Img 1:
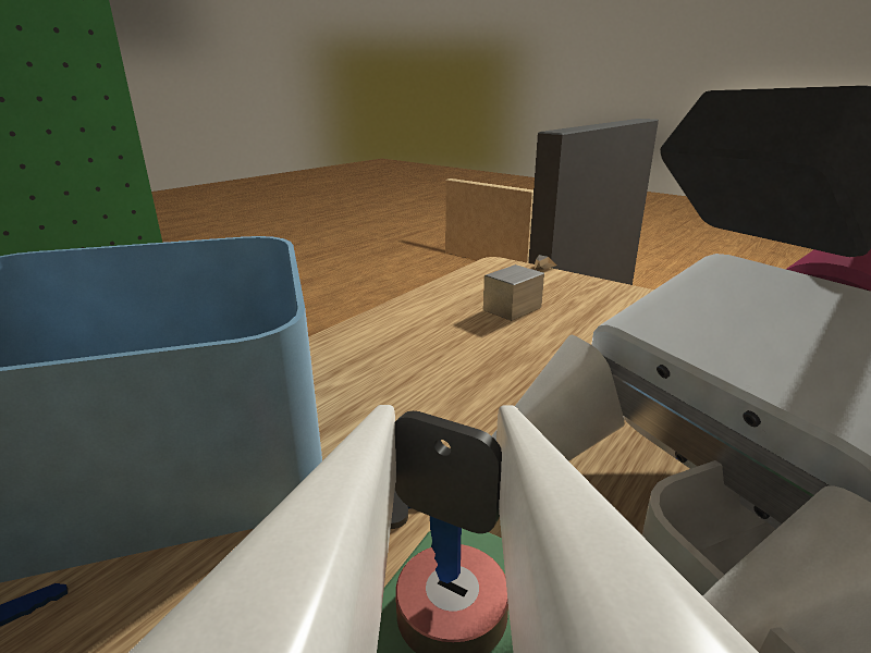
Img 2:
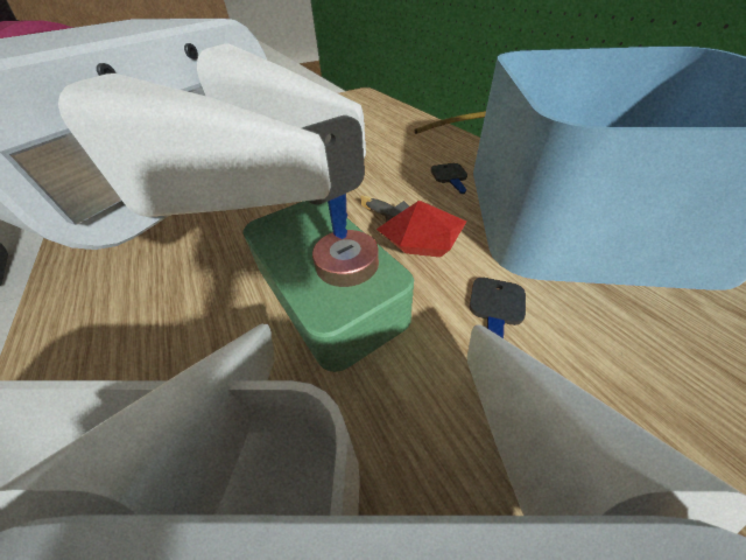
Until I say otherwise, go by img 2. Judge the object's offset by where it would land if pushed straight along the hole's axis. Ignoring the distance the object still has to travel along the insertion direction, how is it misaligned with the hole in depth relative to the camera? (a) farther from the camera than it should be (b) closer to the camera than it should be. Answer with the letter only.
a
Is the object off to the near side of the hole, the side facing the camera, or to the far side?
far
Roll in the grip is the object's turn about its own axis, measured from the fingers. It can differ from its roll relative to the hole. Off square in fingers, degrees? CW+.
+27.1°
